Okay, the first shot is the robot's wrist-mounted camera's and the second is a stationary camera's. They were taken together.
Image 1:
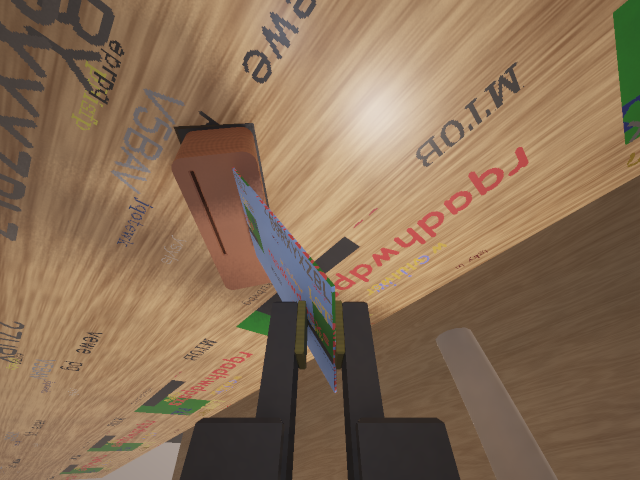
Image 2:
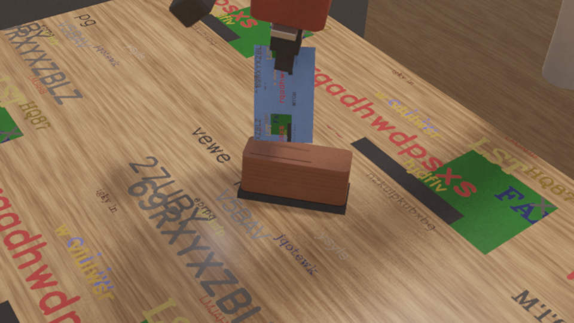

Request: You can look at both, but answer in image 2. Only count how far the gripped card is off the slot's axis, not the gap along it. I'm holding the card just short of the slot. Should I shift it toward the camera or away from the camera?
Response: I should shift it toward the camera.
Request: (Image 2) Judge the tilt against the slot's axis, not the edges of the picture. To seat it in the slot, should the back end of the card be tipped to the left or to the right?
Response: right
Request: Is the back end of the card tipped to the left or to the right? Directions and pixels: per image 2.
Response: left
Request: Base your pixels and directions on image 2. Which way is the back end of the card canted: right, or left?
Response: It's canted left.
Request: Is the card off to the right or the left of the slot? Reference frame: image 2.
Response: It's off to the right.
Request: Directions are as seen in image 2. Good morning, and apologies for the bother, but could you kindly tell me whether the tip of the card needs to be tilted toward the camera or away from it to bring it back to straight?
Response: Away
